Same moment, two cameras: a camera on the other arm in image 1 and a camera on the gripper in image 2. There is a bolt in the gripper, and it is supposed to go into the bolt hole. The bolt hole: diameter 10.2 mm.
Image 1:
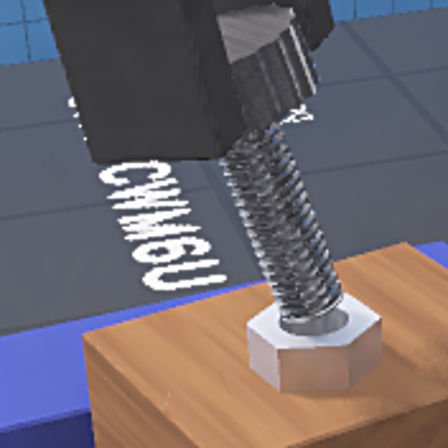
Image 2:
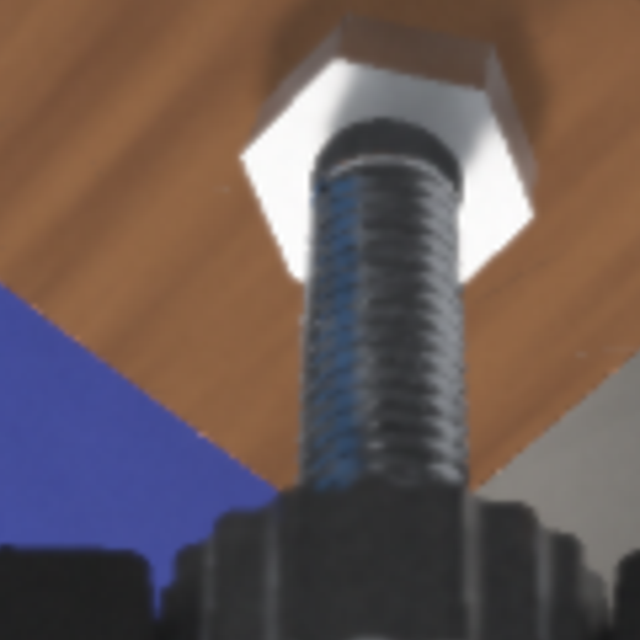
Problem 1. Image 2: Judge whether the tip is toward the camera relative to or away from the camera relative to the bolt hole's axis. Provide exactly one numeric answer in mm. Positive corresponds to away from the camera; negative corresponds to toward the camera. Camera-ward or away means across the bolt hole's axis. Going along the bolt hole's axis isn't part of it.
0.0

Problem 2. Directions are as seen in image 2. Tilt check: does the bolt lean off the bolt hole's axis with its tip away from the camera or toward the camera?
toward

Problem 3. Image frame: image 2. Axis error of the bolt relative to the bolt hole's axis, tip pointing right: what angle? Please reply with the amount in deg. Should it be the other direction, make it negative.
-9

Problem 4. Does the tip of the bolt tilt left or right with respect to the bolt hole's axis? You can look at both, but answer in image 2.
left
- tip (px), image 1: (312,306)
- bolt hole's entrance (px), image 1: (313,320)
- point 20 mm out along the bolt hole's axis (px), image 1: (304,191)
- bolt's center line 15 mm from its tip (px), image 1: (277,214)
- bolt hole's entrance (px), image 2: (386,187)
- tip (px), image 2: (383,204)
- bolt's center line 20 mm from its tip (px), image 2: (383,445)
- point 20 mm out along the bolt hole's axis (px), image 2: (349,359)
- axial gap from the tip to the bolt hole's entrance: 2.3 mm
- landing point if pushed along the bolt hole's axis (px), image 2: (386,186)
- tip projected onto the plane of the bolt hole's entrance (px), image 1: (313,320)

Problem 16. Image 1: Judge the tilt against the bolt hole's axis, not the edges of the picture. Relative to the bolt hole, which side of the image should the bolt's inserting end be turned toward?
Left

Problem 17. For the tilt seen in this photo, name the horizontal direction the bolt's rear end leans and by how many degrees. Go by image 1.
Left, 15°
